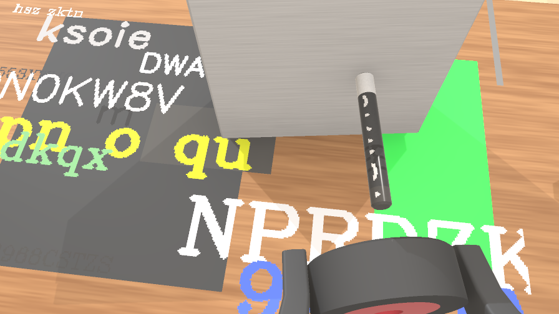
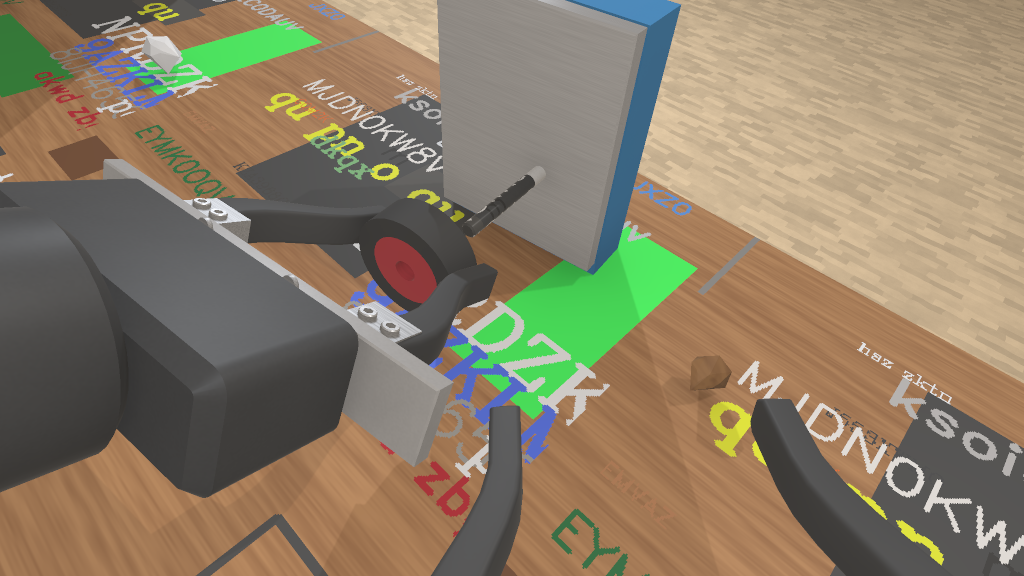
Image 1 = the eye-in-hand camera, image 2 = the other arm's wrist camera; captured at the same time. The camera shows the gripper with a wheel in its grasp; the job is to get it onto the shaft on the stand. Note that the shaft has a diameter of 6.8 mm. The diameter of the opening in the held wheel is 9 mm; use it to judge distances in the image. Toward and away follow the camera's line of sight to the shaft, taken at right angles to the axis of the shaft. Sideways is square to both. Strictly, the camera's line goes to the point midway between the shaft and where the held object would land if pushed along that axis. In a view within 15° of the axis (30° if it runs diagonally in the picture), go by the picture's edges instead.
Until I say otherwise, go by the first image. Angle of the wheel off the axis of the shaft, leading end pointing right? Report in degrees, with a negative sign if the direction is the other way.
-4

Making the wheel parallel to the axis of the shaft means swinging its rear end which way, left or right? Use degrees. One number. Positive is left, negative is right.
4

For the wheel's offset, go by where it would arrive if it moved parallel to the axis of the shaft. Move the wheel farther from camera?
Yes

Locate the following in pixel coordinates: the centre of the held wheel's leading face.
(377,260)

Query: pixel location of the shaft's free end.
(381,207)

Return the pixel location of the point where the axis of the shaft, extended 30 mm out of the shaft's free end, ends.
(394,302)

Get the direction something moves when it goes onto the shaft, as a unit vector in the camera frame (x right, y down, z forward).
[-0.02, -0.89, 0.46]

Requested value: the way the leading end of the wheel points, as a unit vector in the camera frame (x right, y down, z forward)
[-0.08, -0.87, 0.48]

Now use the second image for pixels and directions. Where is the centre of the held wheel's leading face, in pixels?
(431,248)

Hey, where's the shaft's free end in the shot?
(467,231)

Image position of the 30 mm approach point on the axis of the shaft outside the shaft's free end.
(417,272)

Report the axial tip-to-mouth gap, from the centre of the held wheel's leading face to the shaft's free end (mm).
17.7 mm

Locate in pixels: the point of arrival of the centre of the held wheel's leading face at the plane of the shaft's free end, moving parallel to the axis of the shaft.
(460,225)

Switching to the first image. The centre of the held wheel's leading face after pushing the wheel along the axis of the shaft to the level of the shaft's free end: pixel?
(371,206)

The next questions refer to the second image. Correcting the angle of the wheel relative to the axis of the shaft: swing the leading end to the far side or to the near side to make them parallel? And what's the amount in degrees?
near side, 3°
